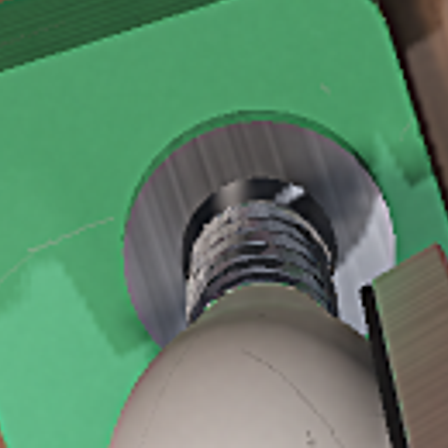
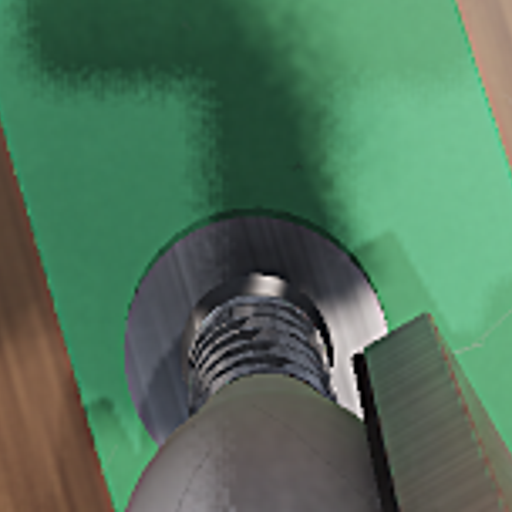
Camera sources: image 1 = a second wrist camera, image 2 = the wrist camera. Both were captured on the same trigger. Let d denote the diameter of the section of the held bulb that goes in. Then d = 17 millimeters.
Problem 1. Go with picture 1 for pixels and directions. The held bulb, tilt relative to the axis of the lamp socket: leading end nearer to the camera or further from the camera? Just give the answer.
Further

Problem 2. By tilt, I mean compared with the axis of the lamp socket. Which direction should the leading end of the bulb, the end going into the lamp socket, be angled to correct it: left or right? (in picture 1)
left

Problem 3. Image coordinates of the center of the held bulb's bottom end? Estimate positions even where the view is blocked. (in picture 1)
(259, 269)

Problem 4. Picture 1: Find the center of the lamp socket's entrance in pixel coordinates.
(259, 254)

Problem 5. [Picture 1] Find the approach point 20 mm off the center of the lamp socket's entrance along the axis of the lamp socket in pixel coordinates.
(275, 374)

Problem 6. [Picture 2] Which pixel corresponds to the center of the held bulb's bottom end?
(257, 362)

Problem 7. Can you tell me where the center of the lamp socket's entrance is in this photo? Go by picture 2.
(256, 354)

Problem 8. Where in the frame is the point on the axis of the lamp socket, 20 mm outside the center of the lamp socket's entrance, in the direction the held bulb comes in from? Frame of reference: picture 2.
(259, 454)

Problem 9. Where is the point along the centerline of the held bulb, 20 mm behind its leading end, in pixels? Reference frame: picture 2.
(269, 473)

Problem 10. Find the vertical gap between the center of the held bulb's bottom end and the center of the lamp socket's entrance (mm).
2.3 mm

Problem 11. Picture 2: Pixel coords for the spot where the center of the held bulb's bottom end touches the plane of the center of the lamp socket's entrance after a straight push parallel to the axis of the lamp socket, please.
(257, 352)

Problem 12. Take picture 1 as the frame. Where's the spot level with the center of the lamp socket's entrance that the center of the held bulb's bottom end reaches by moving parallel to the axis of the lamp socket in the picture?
(258, 257)

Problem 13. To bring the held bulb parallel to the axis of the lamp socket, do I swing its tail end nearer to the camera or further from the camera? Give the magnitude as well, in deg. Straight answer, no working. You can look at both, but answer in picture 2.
Nearer, 3 deg

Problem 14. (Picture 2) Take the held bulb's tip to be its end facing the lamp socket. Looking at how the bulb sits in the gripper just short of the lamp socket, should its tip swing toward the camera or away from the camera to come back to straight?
Its tip should swing 3° away from the camera.
